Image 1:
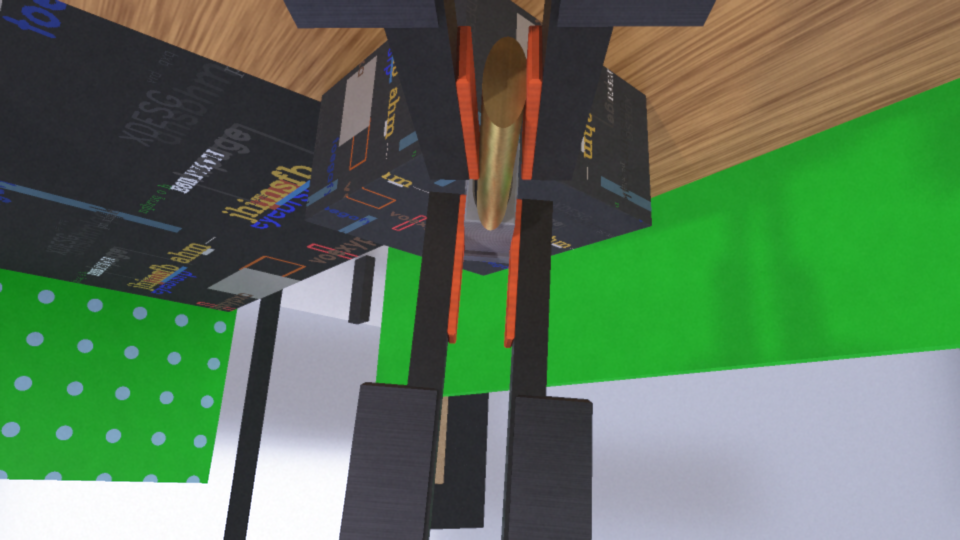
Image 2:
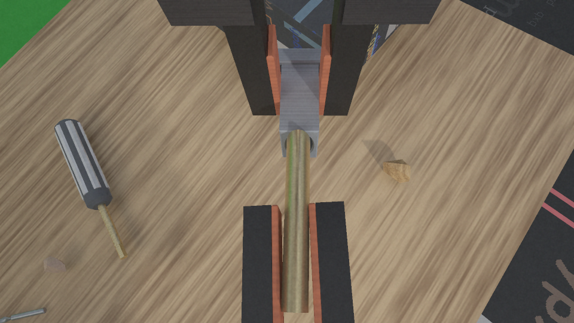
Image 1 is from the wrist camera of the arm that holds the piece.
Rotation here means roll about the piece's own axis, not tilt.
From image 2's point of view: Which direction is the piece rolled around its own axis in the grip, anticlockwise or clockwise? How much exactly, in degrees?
clockwise, 2.9°
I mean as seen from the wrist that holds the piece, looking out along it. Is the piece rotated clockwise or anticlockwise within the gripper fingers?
clockwise
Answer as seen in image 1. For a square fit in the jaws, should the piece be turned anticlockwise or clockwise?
anticlockwise
